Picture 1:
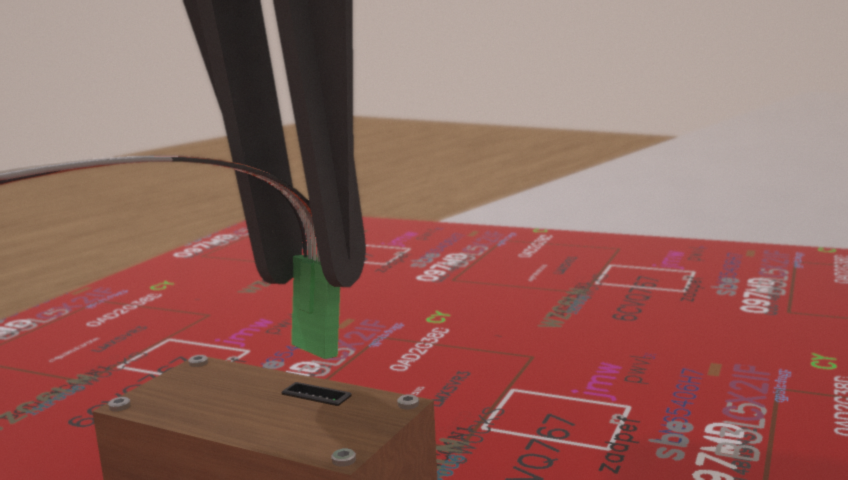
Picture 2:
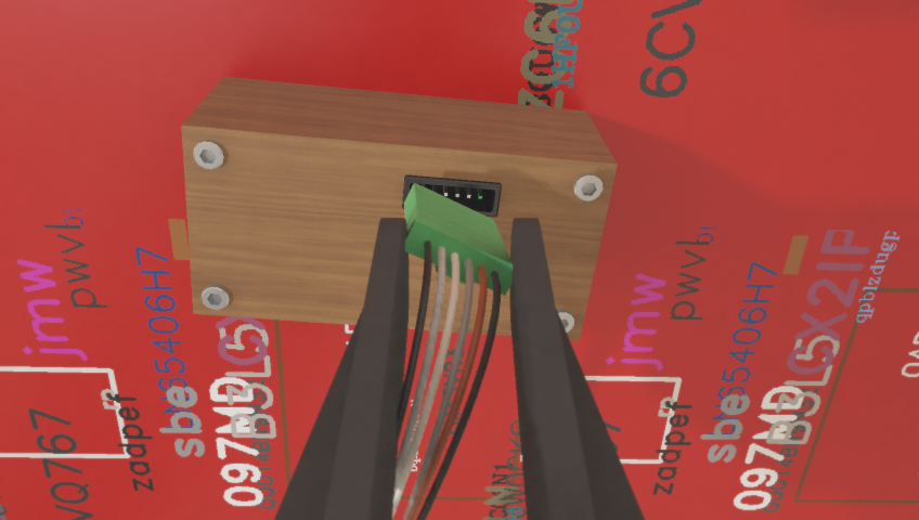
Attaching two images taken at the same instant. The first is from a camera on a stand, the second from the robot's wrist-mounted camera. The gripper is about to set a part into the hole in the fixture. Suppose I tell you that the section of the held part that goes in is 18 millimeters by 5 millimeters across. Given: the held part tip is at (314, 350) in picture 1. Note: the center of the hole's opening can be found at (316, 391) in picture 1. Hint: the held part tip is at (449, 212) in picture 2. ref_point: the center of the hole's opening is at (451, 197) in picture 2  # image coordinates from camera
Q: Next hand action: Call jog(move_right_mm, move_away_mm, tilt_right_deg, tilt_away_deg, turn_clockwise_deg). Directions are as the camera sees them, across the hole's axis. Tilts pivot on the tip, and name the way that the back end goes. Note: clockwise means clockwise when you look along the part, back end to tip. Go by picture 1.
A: jog(-0.4, -2.4, -7, -6, -21)
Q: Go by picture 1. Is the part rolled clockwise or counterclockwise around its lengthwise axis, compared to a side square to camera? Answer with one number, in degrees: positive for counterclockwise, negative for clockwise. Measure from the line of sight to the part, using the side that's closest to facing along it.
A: 34
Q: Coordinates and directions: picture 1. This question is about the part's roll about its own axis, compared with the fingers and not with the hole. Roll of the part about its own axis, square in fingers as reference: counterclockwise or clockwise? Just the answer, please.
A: clockwise
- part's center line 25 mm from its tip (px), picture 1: (316, 268)
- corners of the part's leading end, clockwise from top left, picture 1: (290, 344), (304, 342), (338, 357), (324, 359)
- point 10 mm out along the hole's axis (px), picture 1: (313, 360)
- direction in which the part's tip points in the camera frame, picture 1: [-0.05, 0.99, 0.15]
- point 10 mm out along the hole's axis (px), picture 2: (453, 217)
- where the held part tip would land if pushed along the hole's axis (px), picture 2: (447, 188)
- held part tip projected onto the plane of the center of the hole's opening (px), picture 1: (317, 388)
